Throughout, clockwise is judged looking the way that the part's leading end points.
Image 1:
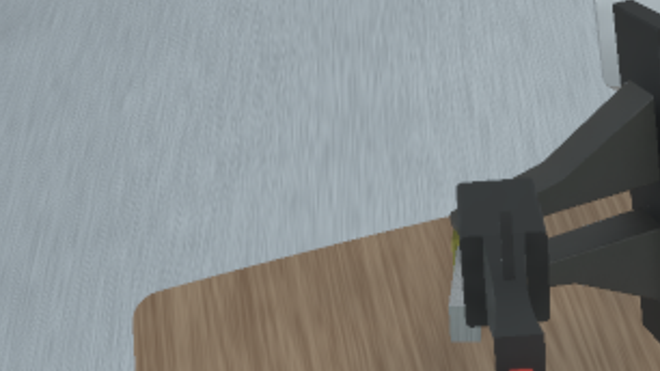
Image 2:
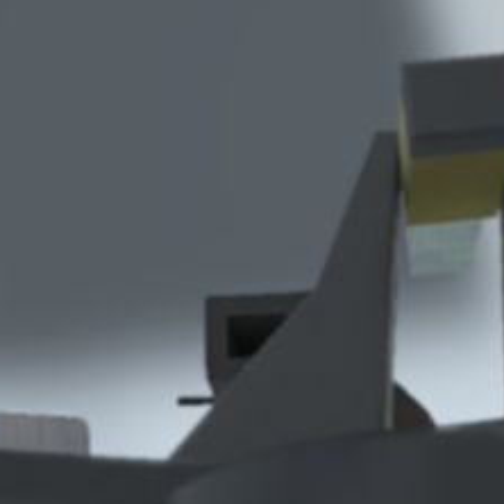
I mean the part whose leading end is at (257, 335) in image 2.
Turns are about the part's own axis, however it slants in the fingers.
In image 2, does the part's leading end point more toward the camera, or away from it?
toward
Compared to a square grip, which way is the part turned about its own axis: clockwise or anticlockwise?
anticlockwise
